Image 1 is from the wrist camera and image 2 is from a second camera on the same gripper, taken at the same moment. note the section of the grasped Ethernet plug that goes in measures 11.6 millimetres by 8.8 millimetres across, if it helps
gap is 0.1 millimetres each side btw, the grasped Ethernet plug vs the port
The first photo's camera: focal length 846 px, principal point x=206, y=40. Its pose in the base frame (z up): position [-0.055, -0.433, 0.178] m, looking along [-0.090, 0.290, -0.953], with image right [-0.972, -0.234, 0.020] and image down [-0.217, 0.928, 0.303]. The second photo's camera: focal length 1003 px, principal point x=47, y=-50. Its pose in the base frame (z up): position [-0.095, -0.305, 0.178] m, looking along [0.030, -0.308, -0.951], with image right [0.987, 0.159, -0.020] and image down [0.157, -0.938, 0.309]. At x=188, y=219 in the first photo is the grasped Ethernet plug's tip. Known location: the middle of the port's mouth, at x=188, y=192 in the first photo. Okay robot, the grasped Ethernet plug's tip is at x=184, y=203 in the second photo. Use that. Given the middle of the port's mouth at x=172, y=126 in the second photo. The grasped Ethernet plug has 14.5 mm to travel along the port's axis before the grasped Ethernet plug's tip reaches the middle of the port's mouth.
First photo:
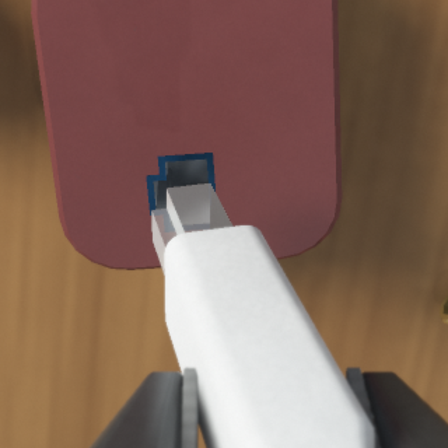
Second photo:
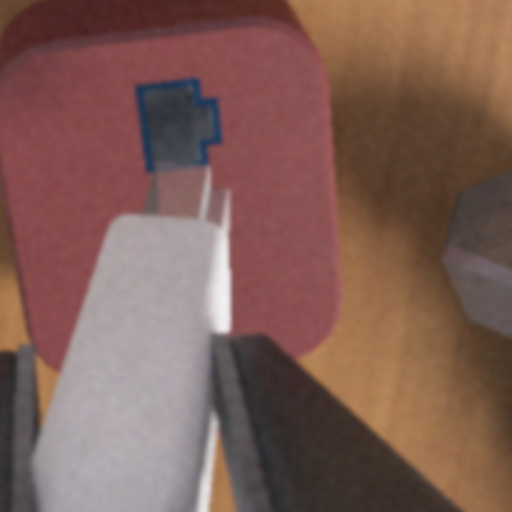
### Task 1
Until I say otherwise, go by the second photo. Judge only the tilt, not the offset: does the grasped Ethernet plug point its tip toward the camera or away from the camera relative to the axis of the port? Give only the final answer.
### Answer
away

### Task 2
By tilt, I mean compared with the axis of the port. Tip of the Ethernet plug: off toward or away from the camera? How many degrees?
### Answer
Away, 3.0°
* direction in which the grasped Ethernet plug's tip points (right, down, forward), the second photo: [0.24, -0.30, 0.92]
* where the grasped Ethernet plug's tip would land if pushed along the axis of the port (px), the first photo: x=188, y=175
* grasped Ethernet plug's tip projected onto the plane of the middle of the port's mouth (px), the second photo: x=173, y=146
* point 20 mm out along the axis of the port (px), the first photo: x=188, y=259

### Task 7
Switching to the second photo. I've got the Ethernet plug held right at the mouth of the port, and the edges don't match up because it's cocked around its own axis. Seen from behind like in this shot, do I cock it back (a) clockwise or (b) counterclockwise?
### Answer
b

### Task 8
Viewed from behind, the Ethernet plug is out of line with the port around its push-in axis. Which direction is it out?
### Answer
Clockwise
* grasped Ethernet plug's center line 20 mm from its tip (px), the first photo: x=223, y=299
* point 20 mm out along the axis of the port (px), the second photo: x=188, y=205

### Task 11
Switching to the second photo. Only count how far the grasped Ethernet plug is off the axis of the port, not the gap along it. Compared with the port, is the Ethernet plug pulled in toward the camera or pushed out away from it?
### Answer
Pushed out
